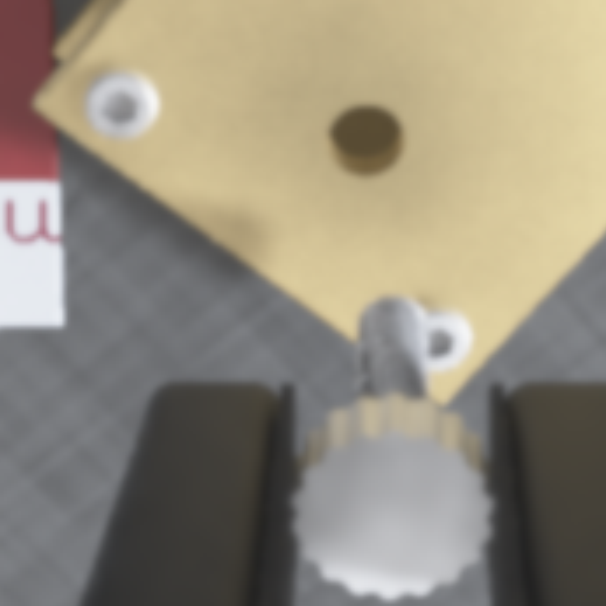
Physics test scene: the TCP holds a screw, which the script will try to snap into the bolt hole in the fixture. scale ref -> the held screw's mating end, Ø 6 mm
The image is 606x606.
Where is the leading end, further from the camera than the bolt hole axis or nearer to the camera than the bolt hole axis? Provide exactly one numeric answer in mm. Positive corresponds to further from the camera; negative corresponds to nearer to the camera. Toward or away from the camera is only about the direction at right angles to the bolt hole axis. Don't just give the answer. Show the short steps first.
Leading end at (392, 324), bolt hole at (365, 140)
Gap along the axis ≈ 10.4 mm
Pushed straight in, it lands at (386, 269)
Its miss has a component of 130.1 px further from the camera
Scale that way ≈ 10.39 px/mm
Offset = 130.1 / 10.39 = 12.5 mm
So: 12.5
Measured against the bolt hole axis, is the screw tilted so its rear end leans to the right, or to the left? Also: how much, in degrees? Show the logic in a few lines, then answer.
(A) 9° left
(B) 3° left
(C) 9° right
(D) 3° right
Leading end at (392, 324)
20 mm back along its center line: (392, 470)
If it were straight, that would be at (406, 452)
The difference has a component of 15.4 px to the left
At about 13.56 px/mm, that's 15.4 / 13.56 = 1.1 mm
Its rear end leans asin(1.1 / 20) = 3° that way, so its leading end points to the right
So: B
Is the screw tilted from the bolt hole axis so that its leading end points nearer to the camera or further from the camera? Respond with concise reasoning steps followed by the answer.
If it were straight, the screw would be seen about 28° from end-on
It's seen about 32° from end-on
Its rear end leans 32 - 28 = 4° further from the camera, so its leading end points nearer to the camera
So: Nearer
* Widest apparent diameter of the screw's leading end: 68 px
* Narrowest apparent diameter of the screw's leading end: 59 px
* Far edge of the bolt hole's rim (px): (369, 176)
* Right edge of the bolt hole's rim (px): (404, 136)
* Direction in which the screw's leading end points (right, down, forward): [0.00, -0.35, 0.94]
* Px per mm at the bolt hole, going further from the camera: 10.6
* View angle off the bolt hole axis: 22°
